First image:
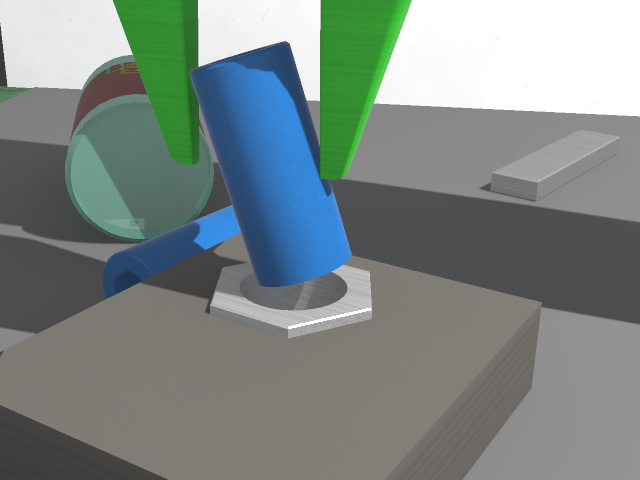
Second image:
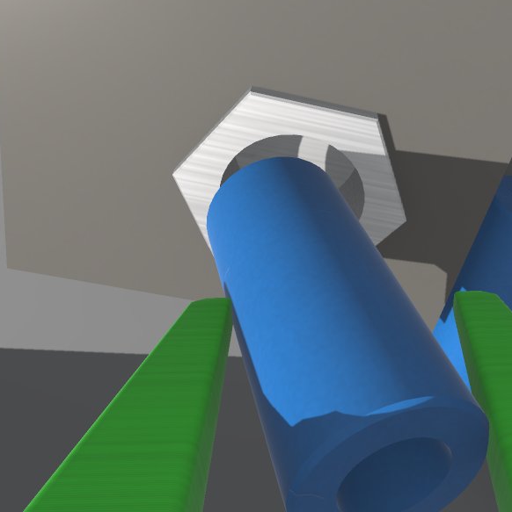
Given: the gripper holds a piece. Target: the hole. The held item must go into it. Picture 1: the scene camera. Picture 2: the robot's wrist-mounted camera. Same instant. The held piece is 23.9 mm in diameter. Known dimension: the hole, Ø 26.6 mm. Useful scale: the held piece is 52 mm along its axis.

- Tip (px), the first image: (304, 266)
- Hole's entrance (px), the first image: (293, 286)
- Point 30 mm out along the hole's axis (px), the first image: (294, 169)
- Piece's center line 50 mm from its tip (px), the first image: (241, 65)
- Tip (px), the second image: (275, 217)
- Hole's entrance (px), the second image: (292, 199)
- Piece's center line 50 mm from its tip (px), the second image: (387, 462)
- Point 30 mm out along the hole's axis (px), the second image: (281, 313)
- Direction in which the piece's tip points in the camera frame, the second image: [-0.32, -0.51, 0.80]
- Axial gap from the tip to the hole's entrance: 6 mm
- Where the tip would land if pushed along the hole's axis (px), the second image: (277, 199)
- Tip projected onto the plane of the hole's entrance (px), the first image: (303, 288)
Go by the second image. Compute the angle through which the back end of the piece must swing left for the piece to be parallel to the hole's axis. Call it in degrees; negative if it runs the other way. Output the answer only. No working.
18
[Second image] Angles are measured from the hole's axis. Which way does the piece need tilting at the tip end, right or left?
Right
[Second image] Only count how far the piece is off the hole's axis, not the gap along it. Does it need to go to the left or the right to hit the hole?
right
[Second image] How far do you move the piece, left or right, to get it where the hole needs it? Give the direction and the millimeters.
3 mm right
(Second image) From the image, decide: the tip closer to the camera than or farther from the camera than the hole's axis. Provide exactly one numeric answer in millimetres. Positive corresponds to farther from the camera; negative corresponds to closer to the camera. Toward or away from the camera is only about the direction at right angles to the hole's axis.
0
